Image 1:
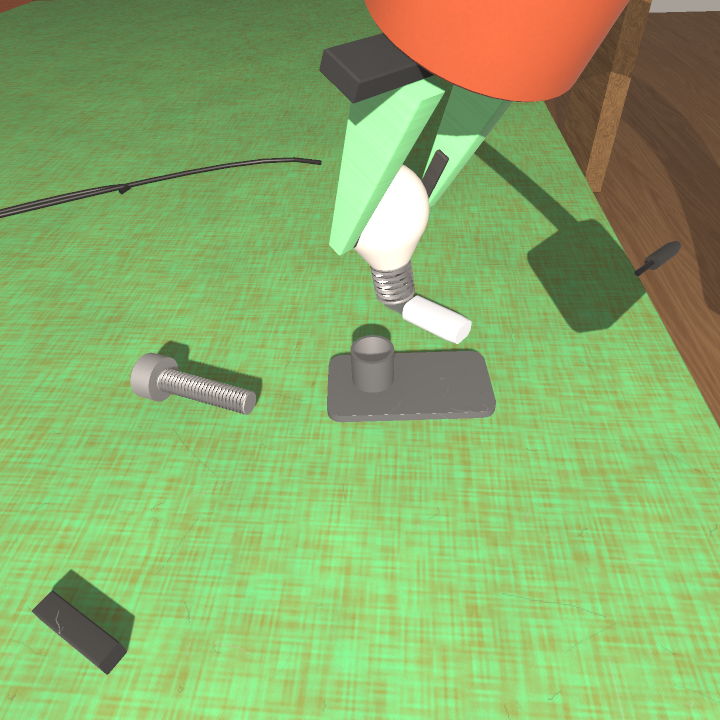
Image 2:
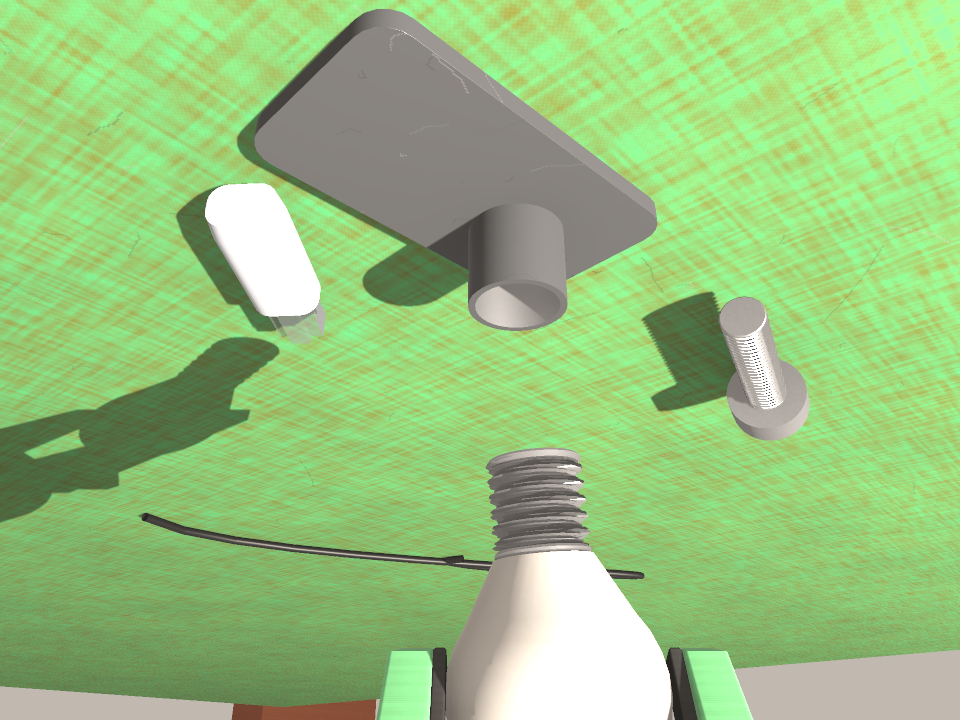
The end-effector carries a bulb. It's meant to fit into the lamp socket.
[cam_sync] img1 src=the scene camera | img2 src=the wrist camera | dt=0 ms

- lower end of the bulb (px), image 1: [395, 294]
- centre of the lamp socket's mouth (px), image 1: [372, 349]
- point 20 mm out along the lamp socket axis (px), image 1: [371, 316]
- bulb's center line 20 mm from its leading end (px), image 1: [388, 252]
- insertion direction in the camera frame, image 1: [0.04, 0.74, 0.67]
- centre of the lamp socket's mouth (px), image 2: [517, 306]
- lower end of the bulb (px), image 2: [533, 458]
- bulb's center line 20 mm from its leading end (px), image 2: [545, 576]
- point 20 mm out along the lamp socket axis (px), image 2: [519, 390]
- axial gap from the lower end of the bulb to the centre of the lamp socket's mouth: 40.7 mm
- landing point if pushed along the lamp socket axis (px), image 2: [526, 264]
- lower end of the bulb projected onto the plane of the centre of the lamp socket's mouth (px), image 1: [394, 365]
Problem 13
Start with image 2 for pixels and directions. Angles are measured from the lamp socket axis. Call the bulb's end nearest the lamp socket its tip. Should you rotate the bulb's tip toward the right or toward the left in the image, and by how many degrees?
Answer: Toward the right, 4°
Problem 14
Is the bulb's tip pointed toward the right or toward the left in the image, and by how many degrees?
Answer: Toward the left, 4°
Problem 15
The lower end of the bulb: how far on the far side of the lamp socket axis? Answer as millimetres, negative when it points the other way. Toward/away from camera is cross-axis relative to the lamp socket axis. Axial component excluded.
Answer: -15.9
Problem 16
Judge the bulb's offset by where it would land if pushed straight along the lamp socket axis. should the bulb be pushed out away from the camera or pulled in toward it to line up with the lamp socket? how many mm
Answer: pushed out away from the camera, 15.9 mm
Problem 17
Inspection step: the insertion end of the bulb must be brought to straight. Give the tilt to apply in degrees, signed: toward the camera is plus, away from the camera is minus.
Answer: -7°
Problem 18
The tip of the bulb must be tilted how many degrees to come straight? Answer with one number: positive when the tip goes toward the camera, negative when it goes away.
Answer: -7°
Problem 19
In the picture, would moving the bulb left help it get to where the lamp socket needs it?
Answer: Yes
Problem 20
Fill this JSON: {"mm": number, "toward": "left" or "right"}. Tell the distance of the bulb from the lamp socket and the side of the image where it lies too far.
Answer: {"mm": 2.1, "toward": "right"}
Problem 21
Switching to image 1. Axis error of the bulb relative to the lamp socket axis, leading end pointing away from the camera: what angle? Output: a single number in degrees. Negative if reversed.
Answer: -2
